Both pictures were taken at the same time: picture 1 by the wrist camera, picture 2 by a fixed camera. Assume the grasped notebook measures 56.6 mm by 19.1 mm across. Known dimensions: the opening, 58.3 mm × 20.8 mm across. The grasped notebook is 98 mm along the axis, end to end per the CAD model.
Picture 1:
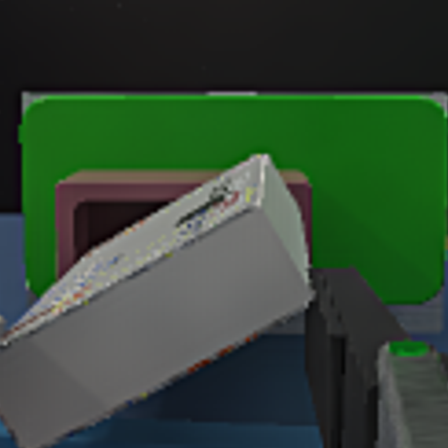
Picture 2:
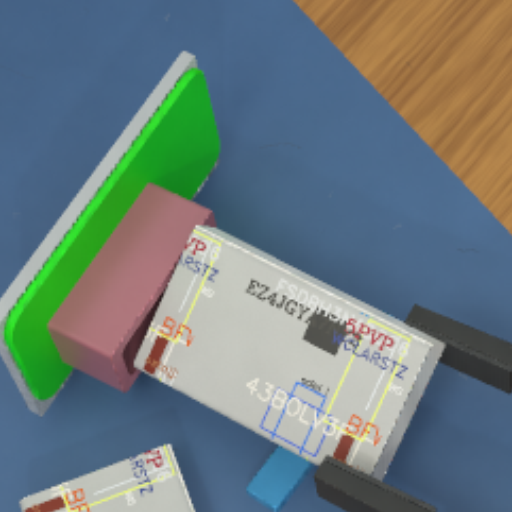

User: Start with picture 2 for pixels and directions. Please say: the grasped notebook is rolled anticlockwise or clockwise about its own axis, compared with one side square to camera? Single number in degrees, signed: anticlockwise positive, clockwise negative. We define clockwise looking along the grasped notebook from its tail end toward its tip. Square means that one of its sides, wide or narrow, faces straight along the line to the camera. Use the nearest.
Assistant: 10
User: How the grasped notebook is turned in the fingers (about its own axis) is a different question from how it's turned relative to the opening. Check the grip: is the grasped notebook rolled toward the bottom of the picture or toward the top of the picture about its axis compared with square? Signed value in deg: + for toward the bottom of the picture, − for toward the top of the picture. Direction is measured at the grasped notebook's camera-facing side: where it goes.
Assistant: 30
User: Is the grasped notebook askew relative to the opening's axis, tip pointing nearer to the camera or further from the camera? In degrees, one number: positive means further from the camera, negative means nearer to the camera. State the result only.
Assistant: 1
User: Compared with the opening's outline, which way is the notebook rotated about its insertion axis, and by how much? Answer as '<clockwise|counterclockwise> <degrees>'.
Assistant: counterclockwise 30
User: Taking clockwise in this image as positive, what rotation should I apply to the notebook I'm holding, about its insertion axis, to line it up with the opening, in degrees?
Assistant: +30°
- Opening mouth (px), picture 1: (182, 239)
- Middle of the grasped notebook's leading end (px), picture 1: (189, 234)
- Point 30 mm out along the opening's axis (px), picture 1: (173, 262)
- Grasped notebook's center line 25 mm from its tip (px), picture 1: (180, 252)
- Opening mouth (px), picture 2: (169, 301)
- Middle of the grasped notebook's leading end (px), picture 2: (174, 296)
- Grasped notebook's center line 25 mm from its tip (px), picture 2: (231, 326)
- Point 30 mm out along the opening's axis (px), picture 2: (239, 335)
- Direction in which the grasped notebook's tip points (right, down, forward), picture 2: [-0.86, -0.42, 0.28]
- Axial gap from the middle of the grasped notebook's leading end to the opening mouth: 1.0 mm
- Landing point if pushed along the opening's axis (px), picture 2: (171, 295)
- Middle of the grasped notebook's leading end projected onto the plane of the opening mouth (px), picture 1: (190, 234)
